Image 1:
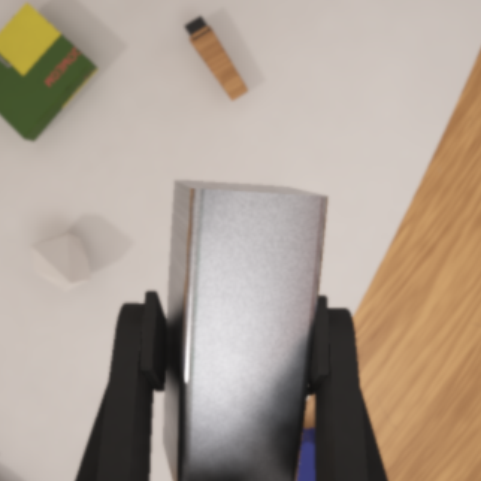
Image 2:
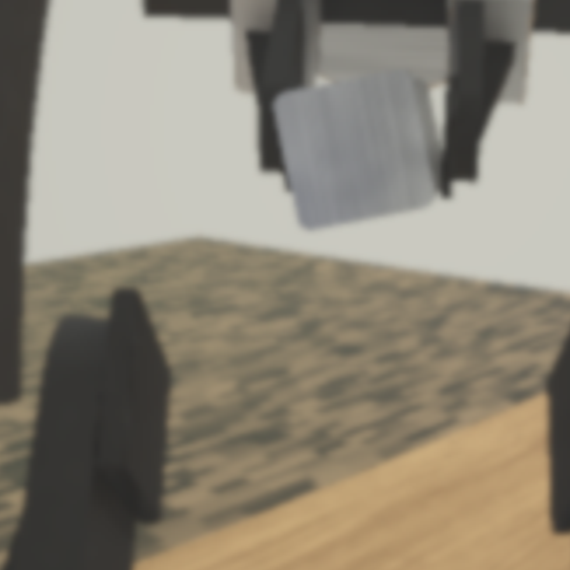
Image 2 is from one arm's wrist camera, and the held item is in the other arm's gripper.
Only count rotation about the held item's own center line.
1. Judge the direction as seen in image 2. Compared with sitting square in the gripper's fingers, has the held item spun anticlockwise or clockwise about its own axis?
anticlockwise
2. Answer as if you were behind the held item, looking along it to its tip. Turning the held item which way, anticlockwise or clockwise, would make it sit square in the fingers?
anticlockwise
